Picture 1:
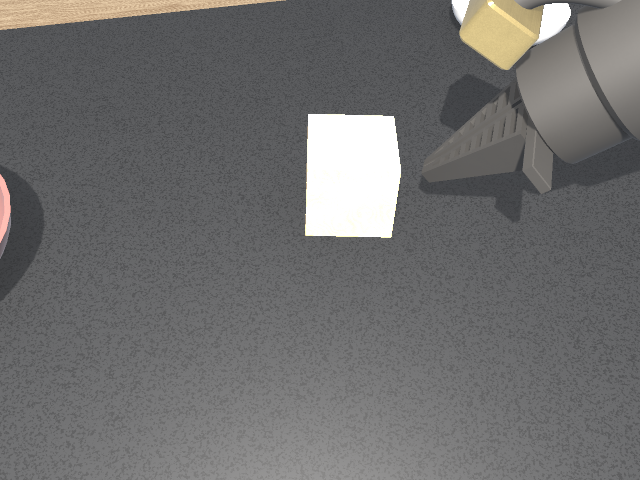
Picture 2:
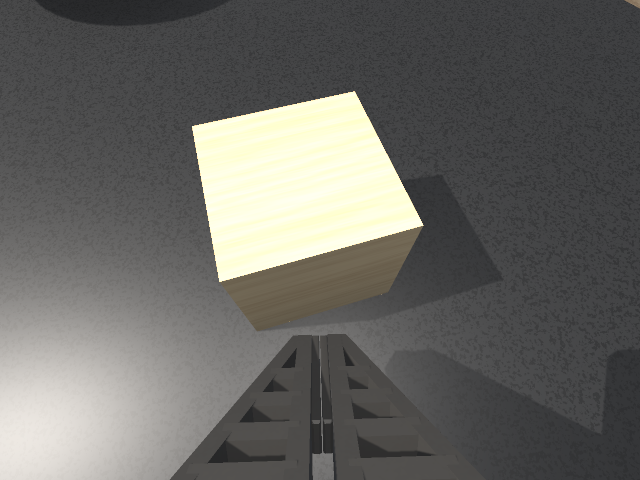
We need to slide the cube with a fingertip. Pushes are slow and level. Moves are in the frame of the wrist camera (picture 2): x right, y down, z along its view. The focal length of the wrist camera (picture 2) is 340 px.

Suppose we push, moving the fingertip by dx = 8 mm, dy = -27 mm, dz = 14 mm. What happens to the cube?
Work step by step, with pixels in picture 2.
The push goes from (319, 347) to (346, 240).
In picture 2, it goes mostly up.
The center of mass is at (302, 219). Projected to the push's height, it's at (300, 201).
The push's line passes right of the center of mass.
Pushing up, right of the center of mass, turns it counterclockwise.
Answer: It slides, and turns counterclockwise by about 10° (seen from above).
